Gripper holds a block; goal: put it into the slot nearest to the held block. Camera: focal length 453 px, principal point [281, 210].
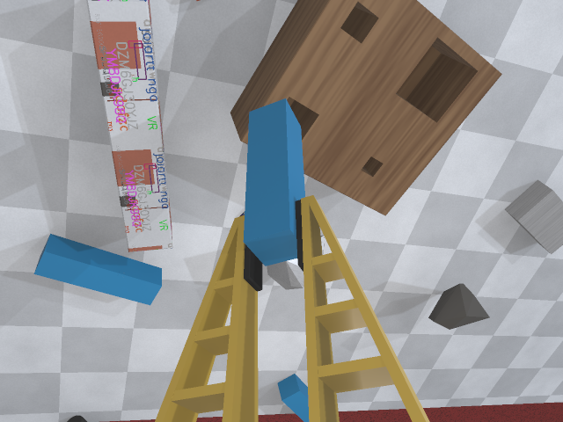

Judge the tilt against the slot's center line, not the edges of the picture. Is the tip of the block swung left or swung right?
It's swung right.
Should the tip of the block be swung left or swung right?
It should be swung left.
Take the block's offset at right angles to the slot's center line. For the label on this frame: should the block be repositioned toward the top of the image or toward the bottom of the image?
Bottom
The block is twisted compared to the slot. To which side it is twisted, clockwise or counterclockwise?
Clockwise
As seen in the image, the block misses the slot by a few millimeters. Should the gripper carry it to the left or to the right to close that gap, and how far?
To the right, 11 mm
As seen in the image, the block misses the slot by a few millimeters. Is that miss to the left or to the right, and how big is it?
To the left, 11 mm
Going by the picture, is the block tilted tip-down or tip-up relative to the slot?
tip-up
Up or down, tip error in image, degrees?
Up 18°
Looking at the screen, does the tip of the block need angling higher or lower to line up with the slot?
Lower
